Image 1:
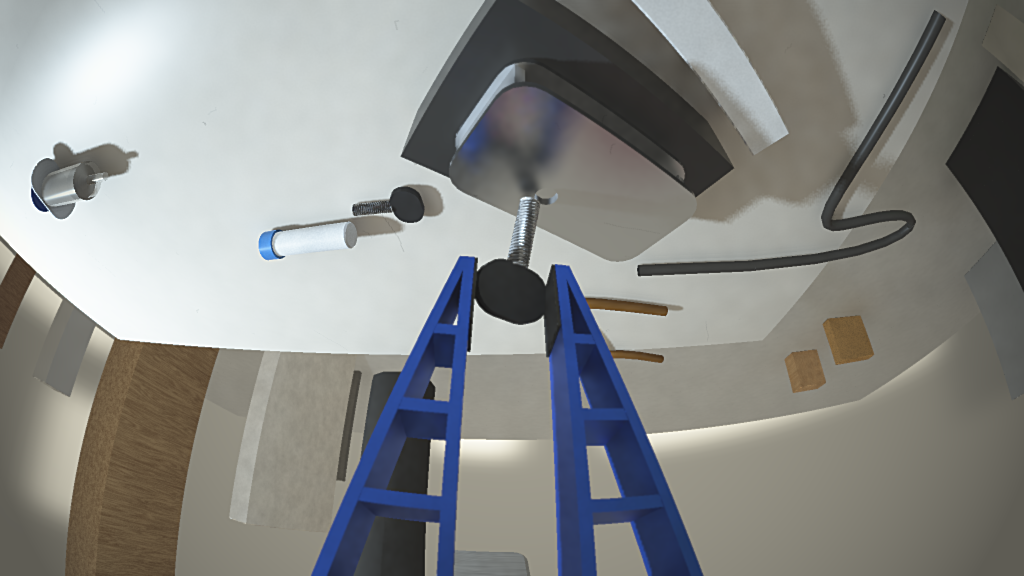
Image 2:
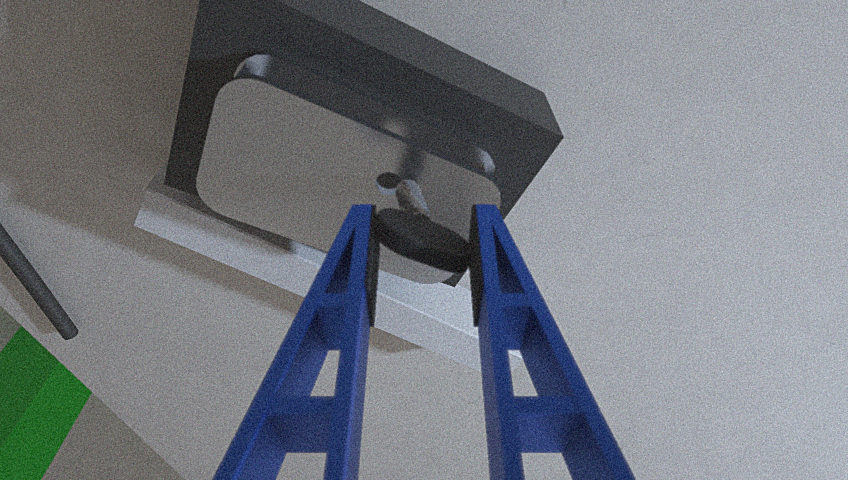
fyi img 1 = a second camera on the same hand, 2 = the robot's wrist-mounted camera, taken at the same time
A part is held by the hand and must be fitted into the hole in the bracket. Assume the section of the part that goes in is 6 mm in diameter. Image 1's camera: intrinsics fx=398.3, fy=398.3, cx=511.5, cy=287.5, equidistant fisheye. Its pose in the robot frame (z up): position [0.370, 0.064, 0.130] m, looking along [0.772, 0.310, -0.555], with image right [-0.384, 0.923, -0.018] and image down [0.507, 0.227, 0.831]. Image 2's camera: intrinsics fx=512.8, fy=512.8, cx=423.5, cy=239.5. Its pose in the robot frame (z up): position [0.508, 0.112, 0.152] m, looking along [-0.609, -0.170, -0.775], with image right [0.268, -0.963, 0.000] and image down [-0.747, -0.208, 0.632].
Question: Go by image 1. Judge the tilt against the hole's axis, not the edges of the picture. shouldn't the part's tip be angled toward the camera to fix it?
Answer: no

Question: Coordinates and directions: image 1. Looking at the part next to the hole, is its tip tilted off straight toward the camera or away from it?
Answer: Its tip is tilted off toward the camera.

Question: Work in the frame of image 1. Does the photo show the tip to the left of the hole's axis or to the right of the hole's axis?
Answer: Left

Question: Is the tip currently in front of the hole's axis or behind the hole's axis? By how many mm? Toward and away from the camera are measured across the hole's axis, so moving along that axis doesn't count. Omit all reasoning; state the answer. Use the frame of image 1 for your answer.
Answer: 0.9 mm in front

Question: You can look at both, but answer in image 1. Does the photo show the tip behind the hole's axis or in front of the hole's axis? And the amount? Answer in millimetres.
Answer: 0.9 mm in front

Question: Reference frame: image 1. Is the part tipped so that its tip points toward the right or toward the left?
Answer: Its tip points toward the right.
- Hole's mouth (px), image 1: [546, 196]
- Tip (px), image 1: [530, 202]
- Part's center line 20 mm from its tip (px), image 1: [517, 266]
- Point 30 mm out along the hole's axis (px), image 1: [550, 282]
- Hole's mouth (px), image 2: [388, 183]
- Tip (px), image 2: [407, 191]
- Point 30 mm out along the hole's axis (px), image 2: [380, 265]
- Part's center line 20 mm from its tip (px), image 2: [418, 224]
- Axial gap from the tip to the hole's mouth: 3.2 mm
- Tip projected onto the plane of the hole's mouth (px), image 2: [407, 183]
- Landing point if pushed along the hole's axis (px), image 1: [530, 194]
